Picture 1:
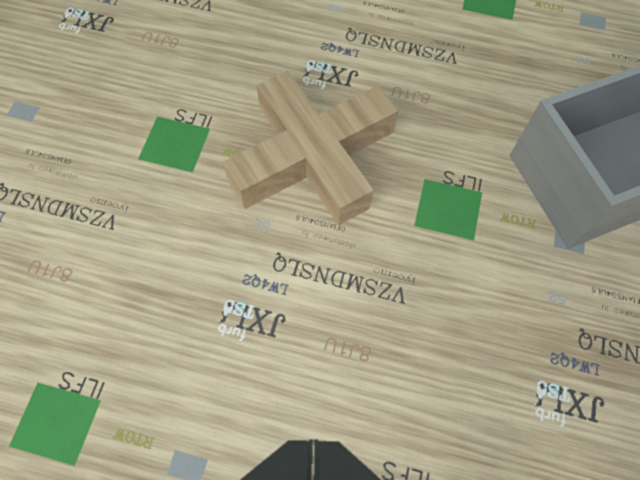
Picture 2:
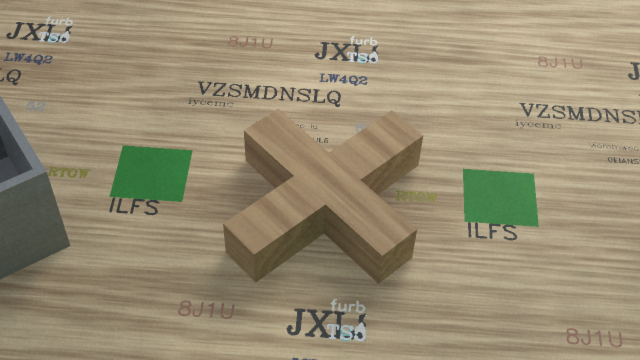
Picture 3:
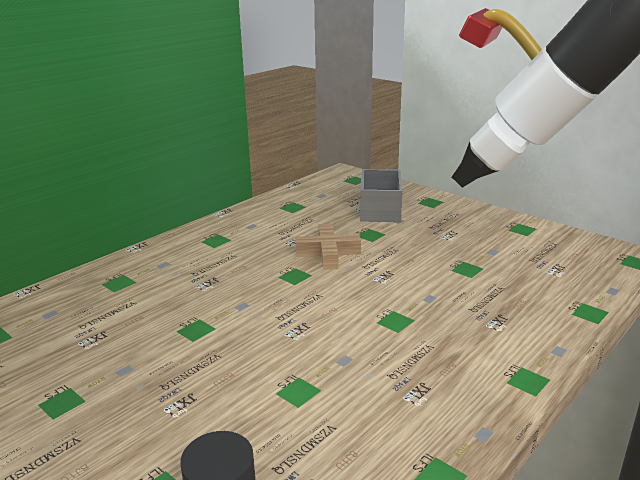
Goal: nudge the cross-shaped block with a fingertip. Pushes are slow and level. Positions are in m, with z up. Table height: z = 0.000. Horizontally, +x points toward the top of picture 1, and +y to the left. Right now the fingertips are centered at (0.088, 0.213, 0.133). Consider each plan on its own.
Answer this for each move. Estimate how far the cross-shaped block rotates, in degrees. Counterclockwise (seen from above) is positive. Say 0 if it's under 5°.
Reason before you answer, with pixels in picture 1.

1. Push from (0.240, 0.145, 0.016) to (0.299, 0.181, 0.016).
Center of mass: (312, 146)
Path: (441, 175) to (371, 84)
Looking along the push, its line passes 0.048 m right of the center of mass.
Pushing on the right turns it counterclockwise.
Answer: 30

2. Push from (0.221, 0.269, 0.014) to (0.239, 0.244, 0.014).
Center of mass: (312, 146)
Path: (205, 206) to (255, 176)
The line of the push goes through the center of mass.
That leaves almost no lever to turn it.
Answer: 0
